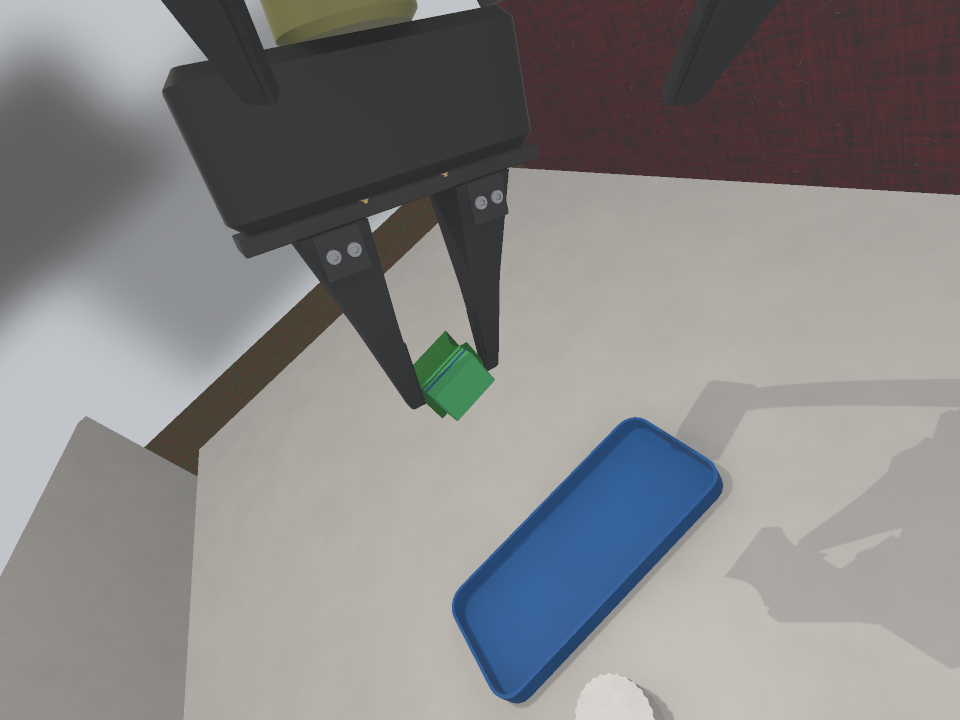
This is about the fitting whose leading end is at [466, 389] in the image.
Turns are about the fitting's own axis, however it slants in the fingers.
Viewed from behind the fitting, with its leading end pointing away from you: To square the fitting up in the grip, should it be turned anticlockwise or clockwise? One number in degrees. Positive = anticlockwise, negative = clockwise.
+23.5
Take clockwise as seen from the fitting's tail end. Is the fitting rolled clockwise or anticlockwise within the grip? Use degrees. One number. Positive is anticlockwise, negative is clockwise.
-23.5
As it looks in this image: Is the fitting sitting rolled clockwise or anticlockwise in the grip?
Anticlockwise
